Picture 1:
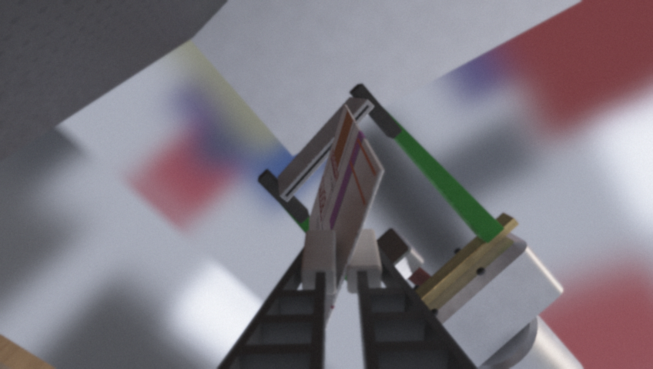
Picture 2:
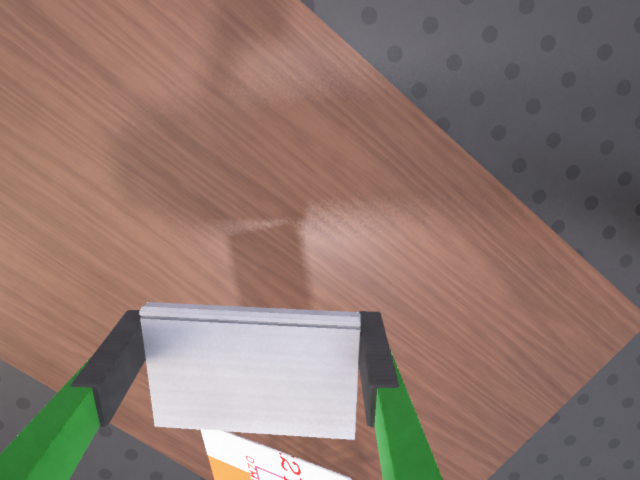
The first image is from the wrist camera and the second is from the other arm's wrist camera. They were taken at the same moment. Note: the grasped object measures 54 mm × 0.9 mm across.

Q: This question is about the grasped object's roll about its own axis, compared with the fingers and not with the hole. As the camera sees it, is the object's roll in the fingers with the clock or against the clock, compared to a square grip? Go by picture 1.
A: with the clock
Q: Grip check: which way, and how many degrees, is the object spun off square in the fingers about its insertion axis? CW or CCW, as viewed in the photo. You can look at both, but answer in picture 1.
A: CW 19°
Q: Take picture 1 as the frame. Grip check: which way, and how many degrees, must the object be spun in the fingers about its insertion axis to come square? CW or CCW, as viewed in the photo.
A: CCW 19°
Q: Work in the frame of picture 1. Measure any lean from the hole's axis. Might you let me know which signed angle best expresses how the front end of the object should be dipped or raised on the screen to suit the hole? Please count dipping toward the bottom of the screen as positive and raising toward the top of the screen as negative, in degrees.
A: +6°
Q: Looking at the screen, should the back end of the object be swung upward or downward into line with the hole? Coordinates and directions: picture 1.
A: upward
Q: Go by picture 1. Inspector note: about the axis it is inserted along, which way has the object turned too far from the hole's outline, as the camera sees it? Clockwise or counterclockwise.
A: counterclockwise
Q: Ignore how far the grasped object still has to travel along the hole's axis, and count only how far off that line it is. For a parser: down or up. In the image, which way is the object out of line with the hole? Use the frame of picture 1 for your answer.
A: down
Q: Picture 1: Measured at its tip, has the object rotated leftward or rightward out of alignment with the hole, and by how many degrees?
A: Rightward, 6°
